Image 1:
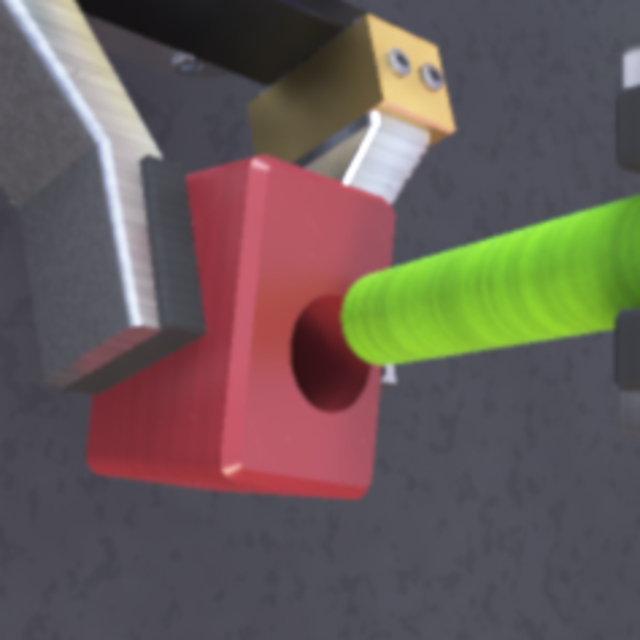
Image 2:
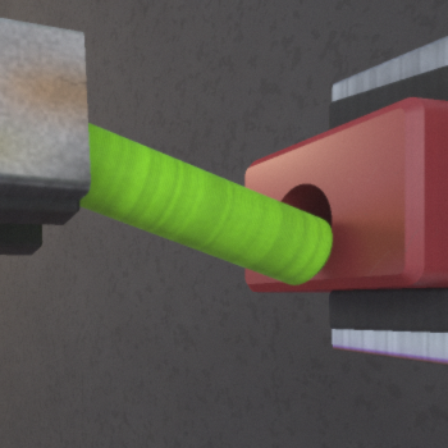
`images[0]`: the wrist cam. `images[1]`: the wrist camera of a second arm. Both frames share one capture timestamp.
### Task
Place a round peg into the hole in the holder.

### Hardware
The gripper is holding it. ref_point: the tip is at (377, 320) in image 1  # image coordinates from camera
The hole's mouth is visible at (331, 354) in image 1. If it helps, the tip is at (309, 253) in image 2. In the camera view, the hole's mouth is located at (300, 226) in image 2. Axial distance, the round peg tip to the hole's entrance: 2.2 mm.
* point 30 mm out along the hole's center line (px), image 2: (140, 220)

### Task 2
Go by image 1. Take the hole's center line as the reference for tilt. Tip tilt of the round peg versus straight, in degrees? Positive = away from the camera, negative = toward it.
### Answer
+16.7°
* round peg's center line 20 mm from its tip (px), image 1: (480, 296)

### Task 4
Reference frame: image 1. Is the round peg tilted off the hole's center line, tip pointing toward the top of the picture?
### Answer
no

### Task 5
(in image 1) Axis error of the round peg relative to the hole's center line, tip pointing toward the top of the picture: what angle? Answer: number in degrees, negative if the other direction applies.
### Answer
-4.0
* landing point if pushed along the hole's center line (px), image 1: (363, 321)
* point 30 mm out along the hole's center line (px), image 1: (553, 338)
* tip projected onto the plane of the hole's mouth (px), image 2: (321, 254)

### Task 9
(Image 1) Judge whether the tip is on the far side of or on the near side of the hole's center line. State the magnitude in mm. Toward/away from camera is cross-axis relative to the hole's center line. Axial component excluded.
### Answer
far side, 6.2 mm

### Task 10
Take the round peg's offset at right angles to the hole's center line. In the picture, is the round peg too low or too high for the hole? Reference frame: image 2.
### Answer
It's too low in the picture.

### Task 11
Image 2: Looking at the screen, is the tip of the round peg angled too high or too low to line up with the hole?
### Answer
Too low

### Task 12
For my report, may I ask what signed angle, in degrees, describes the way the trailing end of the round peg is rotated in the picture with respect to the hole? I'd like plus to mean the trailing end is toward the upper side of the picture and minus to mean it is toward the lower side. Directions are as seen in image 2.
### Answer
+17.0°
